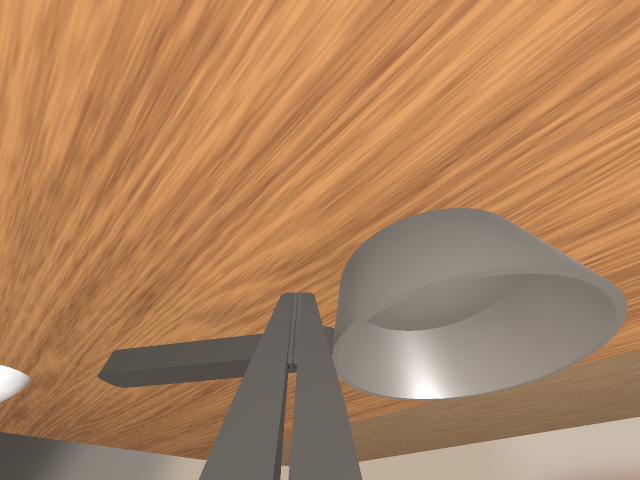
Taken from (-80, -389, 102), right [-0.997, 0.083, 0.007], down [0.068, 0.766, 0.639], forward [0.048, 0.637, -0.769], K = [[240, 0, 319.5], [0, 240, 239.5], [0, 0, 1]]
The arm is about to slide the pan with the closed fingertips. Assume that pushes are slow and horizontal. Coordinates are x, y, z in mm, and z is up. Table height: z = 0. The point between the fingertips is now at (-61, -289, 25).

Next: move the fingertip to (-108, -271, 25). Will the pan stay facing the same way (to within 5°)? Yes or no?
Yes

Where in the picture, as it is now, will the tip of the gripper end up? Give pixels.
(387, 311)
